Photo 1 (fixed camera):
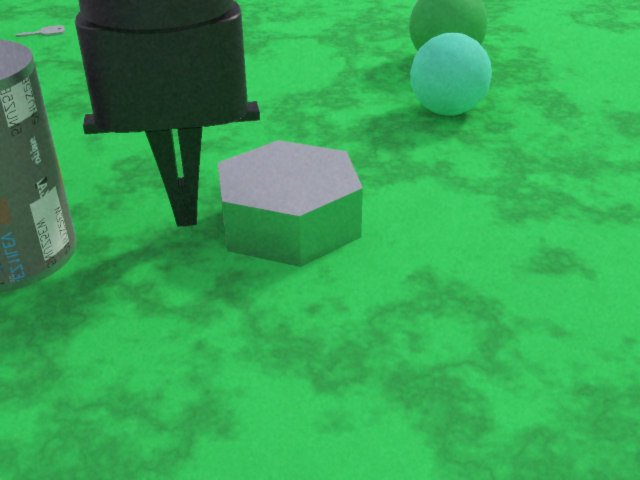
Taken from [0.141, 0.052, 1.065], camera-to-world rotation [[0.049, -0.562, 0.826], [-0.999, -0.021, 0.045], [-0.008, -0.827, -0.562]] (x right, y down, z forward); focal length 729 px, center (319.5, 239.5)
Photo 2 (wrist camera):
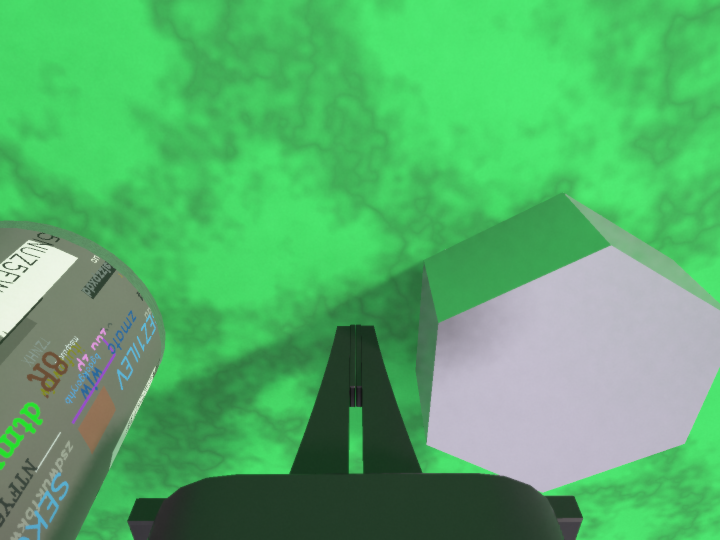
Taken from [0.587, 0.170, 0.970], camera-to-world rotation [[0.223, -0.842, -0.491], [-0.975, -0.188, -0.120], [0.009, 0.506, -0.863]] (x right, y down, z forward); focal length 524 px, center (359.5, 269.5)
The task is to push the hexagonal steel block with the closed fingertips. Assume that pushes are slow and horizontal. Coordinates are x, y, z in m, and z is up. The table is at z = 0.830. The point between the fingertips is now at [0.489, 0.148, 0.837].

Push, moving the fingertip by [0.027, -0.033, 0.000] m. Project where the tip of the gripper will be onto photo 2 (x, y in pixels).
[483, 281]

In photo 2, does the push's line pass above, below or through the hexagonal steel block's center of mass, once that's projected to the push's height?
Above it

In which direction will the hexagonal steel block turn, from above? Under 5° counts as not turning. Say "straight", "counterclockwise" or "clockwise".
clockwise

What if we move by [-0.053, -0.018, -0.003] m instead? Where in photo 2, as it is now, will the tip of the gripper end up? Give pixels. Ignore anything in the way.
[371, 447]

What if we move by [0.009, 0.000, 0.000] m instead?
[361, 311]

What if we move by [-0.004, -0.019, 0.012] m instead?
[414, 378]

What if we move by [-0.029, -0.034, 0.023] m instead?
[440, 468]

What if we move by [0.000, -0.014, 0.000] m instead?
[397, 341]
